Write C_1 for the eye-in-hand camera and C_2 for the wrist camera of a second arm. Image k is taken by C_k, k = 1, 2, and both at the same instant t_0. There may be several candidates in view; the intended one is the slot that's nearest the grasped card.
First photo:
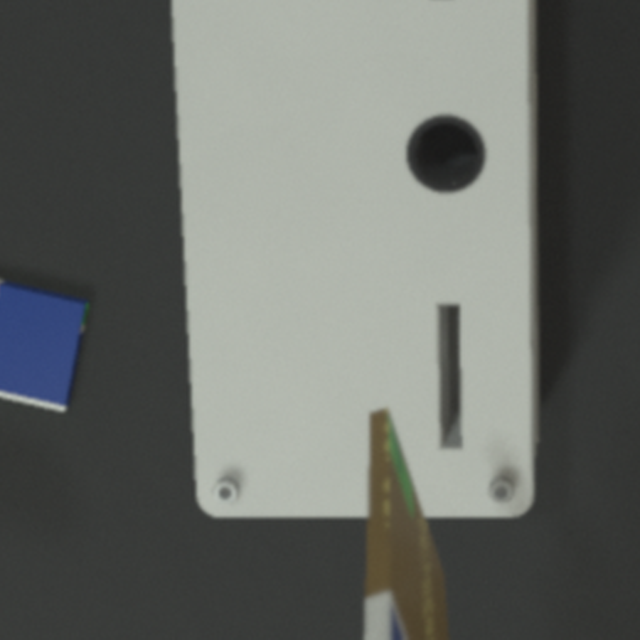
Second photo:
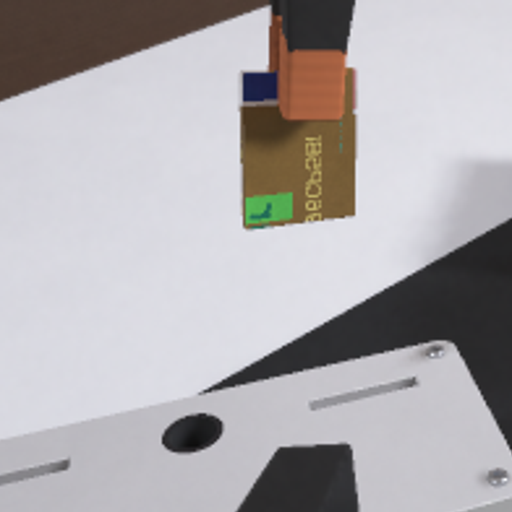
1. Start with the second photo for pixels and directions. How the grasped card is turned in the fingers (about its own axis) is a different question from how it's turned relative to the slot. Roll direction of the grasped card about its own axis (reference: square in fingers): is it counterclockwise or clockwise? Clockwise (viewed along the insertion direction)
Counterclockwise
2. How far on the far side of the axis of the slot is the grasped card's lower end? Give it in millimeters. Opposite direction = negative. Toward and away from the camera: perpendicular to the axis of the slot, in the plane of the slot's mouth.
-0.7
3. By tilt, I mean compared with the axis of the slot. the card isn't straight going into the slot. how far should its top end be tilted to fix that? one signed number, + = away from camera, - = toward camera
-11°
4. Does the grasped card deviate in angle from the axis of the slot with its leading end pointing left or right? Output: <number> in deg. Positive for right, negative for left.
-7
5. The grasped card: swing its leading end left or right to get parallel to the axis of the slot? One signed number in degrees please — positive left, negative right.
-7
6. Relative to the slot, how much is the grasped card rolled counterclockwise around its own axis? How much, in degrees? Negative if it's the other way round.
14
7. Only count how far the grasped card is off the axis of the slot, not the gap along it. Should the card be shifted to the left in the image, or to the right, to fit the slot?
It should be shifted to the right.
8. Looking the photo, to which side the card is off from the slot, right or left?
Left
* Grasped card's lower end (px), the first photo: (407, 494)
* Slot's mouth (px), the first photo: (450, 377)
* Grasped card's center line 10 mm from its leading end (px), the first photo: (410, 562)
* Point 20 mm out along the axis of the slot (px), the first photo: (435, 441)
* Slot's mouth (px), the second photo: (364, 392)
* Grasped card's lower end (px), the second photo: (300, 222)
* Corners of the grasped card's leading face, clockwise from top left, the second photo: (242, 227), (351, 213), (355, 216), (246, 230)
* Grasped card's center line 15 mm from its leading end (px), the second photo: (300, 152)
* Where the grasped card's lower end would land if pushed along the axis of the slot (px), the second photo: (325, 400)
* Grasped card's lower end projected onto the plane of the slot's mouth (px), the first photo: (452, 326)
